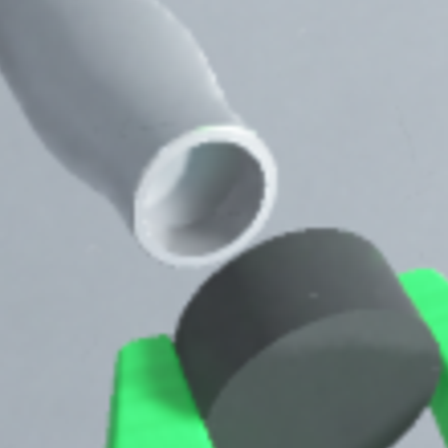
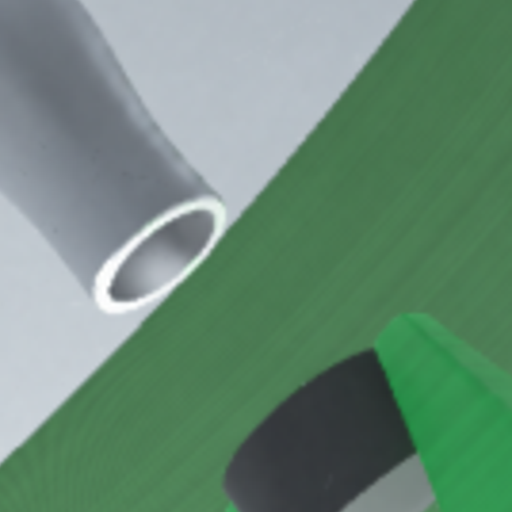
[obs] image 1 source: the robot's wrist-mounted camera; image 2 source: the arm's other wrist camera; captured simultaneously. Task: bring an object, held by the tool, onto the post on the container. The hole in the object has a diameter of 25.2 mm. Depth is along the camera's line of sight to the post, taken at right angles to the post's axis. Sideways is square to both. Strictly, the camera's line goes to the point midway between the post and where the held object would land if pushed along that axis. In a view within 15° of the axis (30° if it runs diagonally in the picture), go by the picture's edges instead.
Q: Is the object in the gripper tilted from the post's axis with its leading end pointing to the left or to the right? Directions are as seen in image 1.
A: right
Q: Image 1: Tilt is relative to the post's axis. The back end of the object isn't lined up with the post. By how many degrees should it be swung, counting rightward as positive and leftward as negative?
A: +7.7°
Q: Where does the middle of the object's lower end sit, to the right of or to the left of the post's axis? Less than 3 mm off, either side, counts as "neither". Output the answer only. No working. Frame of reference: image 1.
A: neither
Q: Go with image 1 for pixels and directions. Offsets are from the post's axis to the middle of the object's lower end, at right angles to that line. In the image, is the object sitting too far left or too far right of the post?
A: Left
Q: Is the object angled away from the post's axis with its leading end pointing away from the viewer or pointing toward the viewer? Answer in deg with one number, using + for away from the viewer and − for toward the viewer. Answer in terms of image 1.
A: -3.8
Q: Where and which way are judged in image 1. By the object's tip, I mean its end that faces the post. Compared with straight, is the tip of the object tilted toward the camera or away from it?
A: The tip is tilted 3.8° toward the camera.
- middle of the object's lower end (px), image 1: (284, 321)
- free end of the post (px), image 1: (206, 200)
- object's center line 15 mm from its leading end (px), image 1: (324, 403)
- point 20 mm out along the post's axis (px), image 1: (257, 265)
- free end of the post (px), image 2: (163, 257)
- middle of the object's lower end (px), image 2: (314, 424)
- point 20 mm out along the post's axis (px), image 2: (247, 359)
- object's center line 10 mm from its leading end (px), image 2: (358, 480)
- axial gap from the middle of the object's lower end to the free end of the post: 33.5 mm
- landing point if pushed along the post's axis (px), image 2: (168, 248)
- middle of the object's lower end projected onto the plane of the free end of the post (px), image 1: (193, 203)
